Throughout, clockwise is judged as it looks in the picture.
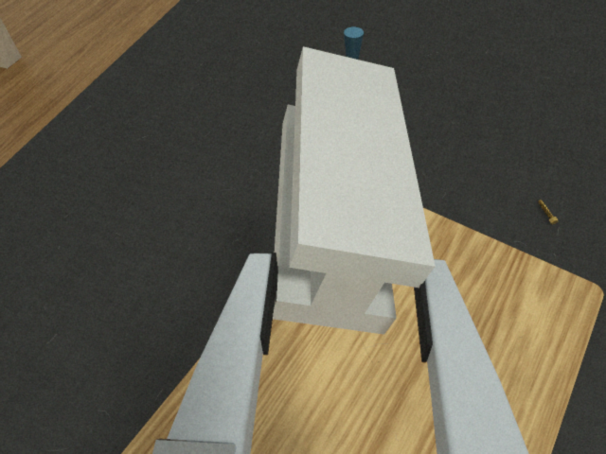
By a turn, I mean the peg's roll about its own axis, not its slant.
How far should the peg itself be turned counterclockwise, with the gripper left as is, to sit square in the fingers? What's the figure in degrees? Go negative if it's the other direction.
16
